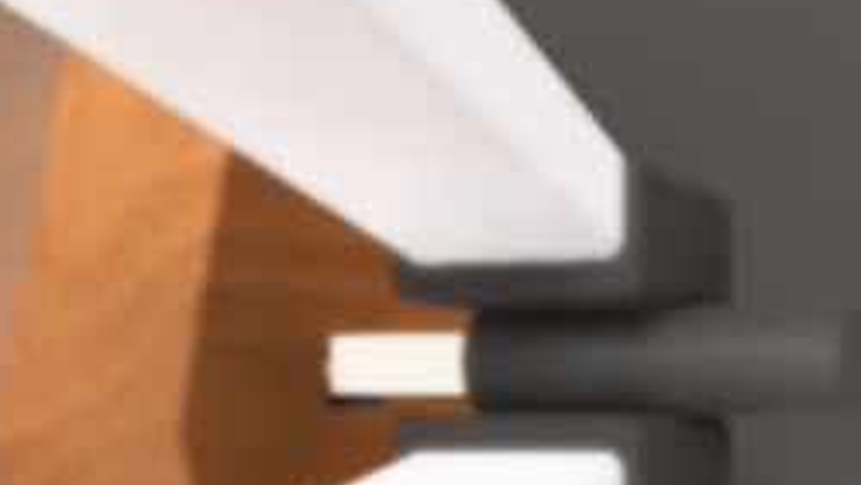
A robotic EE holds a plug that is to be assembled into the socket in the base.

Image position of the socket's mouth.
[355, 379]

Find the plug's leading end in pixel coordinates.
[364, 366]

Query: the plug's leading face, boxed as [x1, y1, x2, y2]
[329, 335, 396, 395]

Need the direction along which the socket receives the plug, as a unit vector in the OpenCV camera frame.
[-0.97, 0.03, 0.24]

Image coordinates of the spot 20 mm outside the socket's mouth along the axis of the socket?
[571, 371]

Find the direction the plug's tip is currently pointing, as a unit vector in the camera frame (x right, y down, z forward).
[-0.96, 0.00, 0.29]

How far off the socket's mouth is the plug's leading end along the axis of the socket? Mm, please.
7.4 mm

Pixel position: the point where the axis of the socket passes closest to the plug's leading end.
[434, 376]

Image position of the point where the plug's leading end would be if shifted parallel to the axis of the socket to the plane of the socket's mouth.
[278, 369]

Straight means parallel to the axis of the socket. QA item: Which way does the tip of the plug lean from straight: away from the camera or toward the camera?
The tip leans 3° away from the camera.

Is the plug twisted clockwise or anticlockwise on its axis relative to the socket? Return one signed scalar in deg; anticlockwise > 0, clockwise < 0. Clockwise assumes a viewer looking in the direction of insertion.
-1

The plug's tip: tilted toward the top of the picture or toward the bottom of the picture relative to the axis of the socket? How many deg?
1° up

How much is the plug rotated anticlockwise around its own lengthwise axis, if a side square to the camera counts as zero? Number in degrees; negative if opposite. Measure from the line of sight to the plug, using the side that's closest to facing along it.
-2

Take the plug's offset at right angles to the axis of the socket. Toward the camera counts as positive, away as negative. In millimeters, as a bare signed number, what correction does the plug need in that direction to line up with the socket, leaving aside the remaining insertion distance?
-15.4

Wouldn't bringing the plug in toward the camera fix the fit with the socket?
No

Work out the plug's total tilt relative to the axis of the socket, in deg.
3
